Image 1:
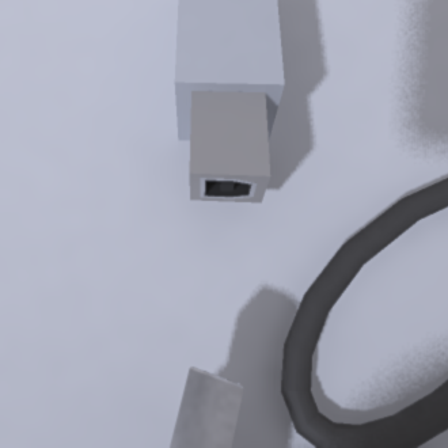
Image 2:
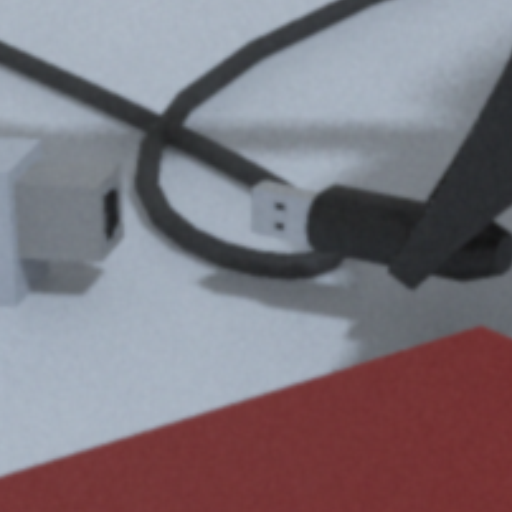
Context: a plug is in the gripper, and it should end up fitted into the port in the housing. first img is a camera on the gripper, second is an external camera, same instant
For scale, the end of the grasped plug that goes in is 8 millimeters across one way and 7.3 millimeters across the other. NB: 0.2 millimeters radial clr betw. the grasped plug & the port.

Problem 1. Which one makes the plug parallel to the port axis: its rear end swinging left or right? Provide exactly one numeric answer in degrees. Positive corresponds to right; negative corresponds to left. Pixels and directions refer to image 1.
15

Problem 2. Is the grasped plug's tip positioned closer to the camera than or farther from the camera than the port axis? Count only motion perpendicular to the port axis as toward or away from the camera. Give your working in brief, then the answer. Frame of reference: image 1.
Image 1: tip at (216, 375), port at (227, 189)
Image 2: tip at (260, 203), port at (111, 212)
Let g be the gap along the axis, d the offset away from image 1's camera, and s the offset to the right in image 1
s ≈ -2.0 mm
In image 1 it looks 24.6 mm out along the axis: 0.95 g + 0.33 d = 24.6
In image 2 it looks -2.6 mm across the axis (down is positive): 0.93 d - 0.38 s = -2.6
Solving: g = 27.1 mm, d = -3.6 mm
Final answer: closer

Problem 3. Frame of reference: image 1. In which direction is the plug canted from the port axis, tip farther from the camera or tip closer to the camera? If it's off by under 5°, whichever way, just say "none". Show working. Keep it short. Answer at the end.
If it were straight, the plug would be seen about 88° from end-on
It's seen about 91° from end-on
Its rear end leans 91 - 88 = 3° farther from the camera, so its tip points closer to the camera
Final answer: none

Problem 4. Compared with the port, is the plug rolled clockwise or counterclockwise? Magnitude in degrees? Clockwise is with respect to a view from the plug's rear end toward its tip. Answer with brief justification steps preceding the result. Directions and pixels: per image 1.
Across its tip, its midline runs from (190, 365) to (242, 385)
Matched to the port, that would run from (190, 365) to (242, 385)
So it's rolled about 0°
Final answer: 0°

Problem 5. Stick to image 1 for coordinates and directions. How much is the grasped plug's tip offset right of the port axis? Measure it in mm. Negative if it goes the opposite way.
-2.0
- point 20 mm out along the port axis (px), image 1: (229, 320)
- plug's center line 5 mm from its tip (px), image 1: (206, 417)
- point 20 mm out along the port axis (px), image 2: (223, 217)
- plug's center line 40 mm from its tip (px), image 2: (473, 248)
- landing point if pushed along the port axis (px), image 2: (106, 197)
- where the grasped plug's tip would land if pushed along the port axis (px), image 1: (215, 181)
